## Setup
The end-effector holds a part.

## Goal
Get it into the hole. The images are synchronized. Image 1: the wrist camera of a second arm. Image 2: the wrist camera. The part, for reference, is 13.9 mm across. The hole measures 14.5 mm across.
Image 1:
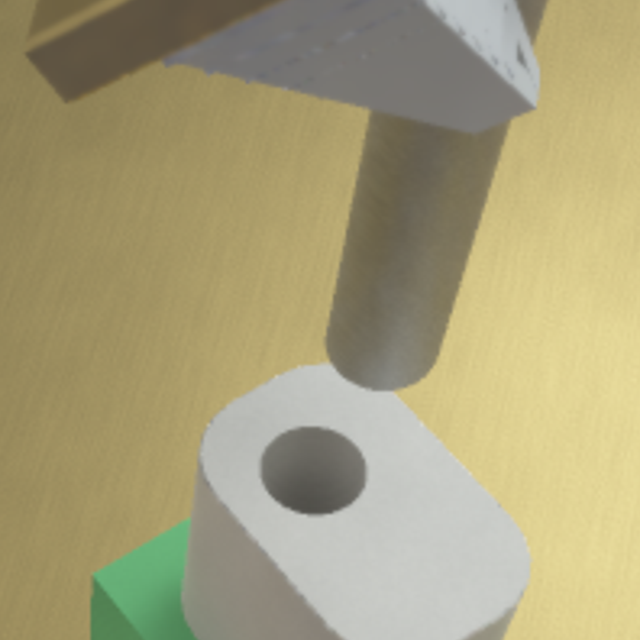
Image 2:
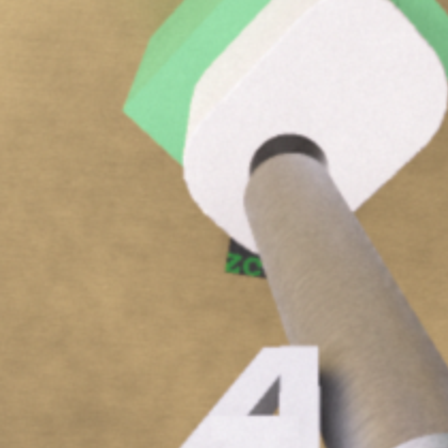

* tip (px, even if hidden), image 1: [381, 345]
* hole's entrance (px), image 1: [313, 470]
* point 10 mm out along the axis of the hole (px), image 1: [322, 427]
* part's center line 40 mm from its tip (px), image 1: [433, 139]
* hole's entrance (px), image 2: [289, 174]
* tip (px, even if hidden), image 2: [288, 197]
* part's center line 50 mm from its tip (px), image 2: [365, 360]
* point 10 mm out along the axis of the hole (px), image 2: [292, 193]
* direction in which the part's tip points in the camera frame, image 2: [-0.18, -0.53, 0.83]
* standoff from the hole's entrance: 26.4 mm
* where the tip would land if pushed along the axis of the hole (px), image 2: [280, 146]
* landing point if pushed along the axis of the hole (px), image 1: [351, 466]
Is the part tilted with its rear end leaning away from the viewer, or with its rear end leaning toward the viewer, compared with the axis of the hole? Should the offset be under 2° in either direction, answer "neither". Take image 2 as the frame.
neither
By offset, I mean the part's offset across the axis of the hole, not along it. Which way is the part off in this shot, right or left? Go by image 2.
It's off to the left.
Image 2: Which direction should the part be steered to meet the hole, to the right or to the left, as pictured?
It should be steered to the right.
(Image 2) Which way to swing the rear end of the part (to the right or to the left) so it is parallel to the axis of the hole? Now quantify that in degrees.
left, 6.0°
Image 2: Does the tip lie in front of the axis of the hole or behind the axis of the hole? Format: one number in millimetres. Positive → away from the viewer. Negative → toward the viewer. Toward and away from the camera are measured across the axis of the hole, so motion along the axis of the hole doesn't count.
-5.1
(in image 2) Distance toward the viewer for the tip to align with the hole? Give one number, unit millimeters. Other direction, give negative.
-5.1
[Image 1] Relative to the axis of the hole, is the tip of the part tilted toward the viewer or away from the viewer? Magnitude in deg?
away, 6.2°
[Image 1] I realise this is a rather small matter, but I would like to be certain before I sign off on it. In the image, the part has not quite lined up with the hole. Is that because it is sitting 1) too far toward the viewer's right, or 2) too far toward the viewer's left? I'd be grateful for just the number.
1
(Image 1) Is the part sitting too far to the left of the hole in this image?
No
